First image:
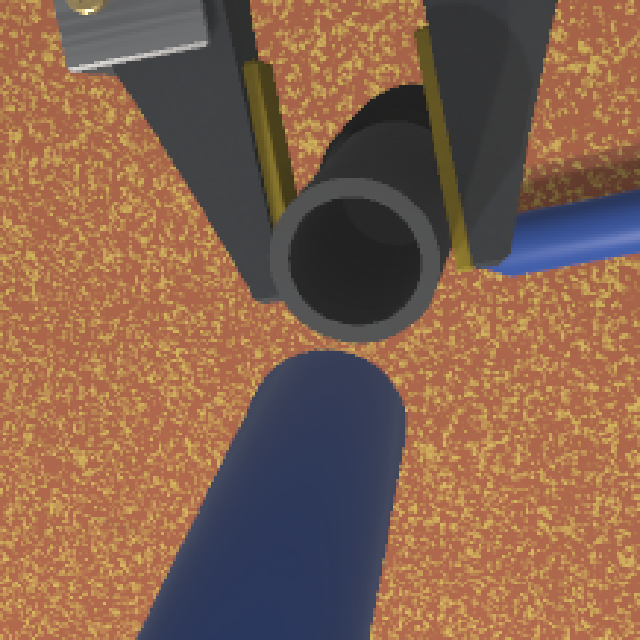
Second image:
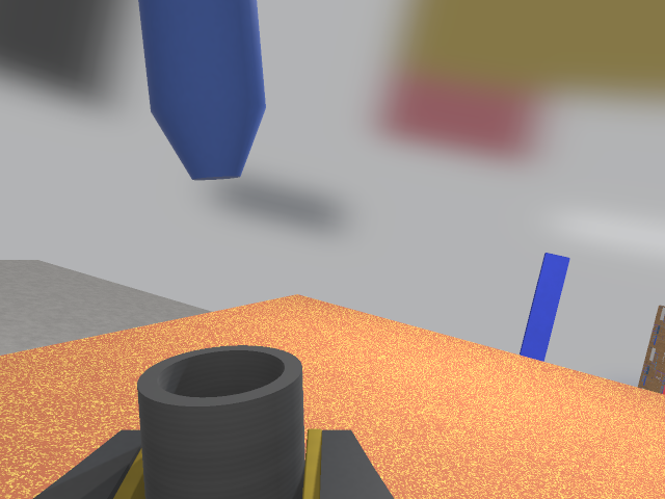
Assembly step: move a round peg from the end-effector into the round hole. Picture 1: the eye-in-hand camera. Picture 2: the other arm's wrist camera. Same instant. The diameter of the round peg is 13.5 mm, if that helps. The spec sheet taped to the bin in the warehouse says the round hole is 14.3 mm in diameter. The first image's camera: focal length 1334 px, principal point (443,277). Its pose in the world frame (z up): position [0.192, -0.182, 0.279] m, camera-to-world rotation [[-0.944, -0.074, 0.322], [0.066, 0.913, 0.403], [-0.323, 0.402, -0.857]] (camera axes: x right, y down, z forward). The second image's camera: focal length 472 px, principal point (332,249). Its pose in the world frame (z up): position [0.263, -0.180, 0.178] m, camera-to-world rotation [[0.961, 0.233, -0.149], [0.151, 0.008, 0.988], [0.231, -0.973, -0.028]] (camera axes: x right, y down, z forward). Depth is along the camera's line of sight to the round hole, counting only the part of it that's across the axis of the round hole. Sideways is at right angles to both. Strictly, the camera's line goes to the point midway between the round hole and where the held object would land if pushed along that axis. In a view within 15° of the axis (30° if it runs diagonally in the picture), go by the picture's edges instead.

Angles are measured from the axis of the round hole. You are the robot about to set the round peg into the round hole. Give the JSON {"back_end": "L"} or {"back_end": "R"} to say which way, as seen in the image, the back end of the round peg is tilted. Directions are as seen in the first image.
{"back_end": "R"}
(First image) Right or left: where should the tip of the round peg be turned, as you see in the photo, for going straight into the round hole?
right
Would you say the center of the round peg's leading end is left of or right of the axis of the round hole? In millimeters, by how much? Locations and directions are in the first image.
4.6 mm right
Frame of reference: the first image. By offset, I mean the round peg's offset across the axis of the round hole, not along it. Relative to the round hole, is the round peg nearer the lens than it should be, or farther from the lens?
Farther
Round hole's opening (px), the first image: (354,262)
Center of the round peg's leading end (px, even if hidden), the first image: (340,388)
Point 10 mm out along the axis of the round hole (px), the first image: (337,289)
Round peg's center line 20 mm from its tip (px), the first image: (308,483)
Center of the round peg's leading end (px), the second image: (216,178)
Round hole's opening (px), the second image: (222,370)
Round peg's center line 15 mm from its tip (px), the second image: (204,51)
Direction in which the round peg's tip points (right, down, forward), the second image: [0.07, 0.99, 0.11]
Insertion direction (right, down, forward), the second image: [0.02, 0.99, 0.12]
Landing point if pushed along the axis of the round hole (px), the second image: (225,353)
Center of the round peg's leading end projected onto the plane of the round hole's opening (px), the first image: (376,312)
